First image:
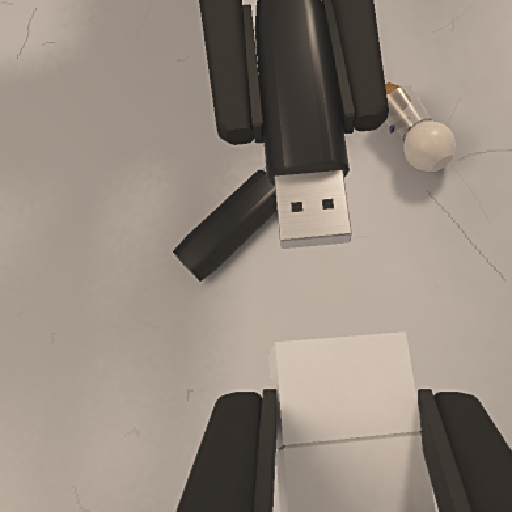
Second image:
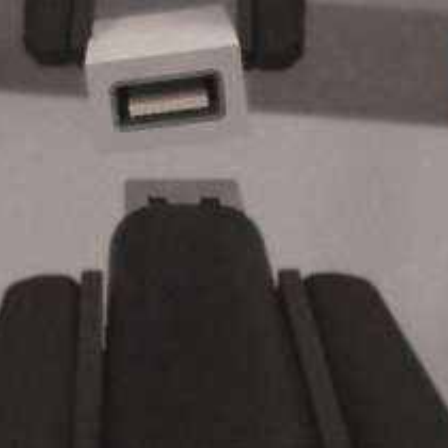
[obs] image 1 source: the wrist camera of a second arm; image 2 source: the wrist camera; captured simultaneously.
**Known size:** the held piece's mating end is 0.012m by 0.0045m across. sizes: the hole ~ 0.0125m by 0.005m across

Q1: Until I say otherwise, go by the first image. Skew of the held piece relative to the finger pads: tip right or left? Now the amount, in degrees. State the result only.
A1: Left, 1 degree
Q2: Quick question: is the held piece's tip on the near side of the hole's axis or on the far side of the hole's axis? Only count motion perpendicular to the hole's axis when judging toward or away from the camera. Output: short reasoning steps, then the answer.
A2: The first image: tip at (315, 242), hole at (334, 344)
The second image: tip at (181, 199), hole at (167, 100)
Let g be the gap along the axis, d the offset away from the first image's camera, and s the offset to the right in the first image
s ≈ -1.1 mm
In the first image it looks 16.5 mm out along the axis: 0.99 g - 0.16 d = 16.5
In the second image it looks 10.2 mm out along the axis: 0.29 g + 0.94 d - 0.16 s = 10.2
Solving: g = 17.5 mm, d = 5.3 mm
Answer: Far side
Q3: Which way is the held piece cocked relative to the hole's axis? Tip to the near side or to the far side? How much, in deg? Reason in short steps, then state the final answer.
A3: Tip at (315, 242)
50 mm back along its center line: (289, 7)
If it were straight, that would be at (288, 4)
The difference has a component of 3.5 px to the far side
At about 3.01 px/mm, that's 3.5 / 3.01 = 1.2 mm
Its back end leans asin(1.2 / 50) = 1° that way, so its tip points to the near side
Answer: Near side, 1 degree
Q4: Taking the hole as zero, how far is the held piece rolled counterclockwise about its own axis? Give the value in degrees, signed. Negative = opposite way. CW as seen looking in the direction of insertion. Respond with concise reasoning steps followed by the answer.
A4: Across its tip, its midline runs from (280, 245) to (351, 238)
Matched to the hole, that would run from (280, 244) to (350, 240)
So it's rolled about 8° clockwise
Answer: -8
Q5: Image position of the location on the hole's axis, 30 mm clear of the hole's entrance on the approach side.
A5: (313, 160)
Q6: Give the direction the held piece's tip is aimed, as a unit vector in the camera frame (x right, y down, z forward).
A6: [0.10, 0.87, -0.49]
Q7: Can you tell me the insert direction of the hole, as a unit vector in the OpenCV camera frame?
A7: [0.10, 0.88, -0.47]
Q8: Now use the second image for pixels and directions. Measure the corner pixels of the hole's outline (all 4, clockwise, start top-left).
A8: (114, 87), (216, 73), (221, 114), (119, 127)
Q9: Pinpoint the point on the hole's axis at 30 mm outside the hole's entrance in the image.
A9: (179, 194)
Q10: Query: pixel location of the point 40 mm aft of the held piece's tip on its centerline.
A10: (207, 434)
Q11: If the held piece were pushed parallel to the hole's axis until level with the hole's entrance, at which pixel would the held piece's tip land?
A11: (174, 144)
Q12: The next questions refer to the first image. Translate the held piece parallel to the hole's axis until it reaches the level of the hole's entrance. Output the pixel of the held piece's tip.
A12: (328, 350)
